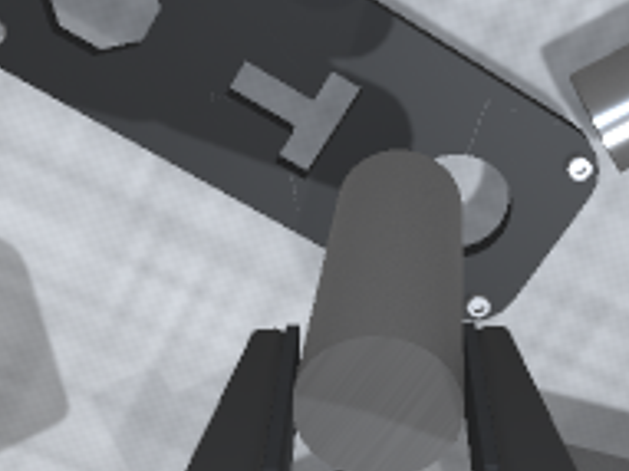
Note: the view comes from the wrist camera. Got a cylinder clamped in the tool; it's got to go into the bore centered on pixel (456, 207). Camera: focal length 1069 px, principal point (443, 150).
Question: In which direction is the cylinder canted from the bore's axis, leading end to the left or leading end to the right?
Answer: right

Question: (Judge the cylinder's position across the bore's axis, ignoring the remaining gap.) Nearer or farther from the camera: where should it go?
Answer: farther

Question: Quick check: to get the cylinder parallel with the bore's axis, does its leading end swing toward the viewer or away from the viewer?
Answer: away

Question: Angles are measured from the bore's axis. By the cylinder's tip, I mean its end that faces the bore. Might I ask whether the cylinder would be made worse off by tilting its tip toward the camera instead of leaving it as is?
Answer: Yes

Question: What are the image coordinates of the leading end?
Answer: (400, 207)

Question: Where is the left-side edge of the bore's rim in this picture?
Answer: (400, 213)

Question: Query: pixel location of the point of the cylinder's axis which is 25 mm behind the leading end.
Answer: (391, 283)

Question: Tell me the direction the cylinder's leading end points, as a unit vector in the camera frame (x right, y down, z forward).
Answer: [0.01, -0.39, 0.92]

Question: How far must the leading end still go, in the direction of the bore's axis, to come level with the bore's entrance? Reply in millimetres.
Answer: 20.2 mm

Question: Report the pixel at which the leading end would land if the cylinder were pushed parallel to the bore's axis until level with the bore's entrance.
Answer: (398, 164)

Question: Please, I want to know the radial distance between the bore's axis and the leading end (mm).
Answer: 13.8 mm
